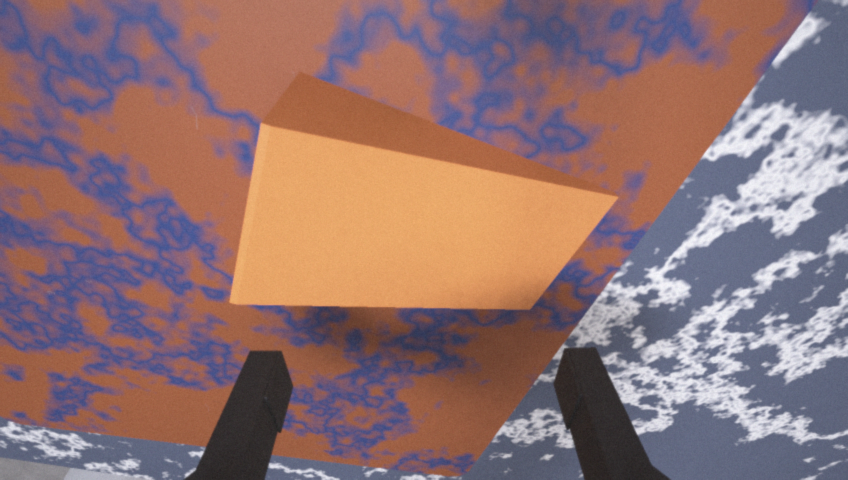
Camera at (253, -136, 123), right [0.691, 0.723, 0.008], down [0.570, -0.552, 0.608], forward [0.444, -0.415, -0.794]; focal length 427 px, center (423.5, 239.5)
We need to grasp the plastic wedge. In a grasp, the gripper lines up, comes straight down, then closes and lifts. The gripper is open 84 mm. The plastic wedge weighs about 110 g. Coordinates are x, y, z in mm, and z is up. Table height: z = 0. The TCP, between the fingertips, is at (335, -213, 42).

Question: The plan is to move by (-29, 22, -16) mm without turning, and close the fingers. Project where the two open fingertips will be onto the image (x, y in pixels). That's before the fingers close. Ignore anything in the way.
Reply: (263, 246) and (554, 244)

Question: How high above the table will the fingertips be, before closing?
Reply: 26 mm

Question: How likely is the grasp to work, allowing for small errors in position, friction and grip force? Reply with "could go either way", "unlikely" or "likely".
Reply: unlikely

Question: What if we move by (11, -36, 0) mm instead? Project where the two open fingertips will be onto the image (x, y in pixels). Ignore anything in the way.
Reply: (253, 425) and (489, 422)

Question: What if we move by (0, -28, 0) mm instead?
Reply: (239, 403) and (488, 401)

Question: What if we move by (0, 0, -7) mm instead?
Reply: (293, 350) and (552, 348)
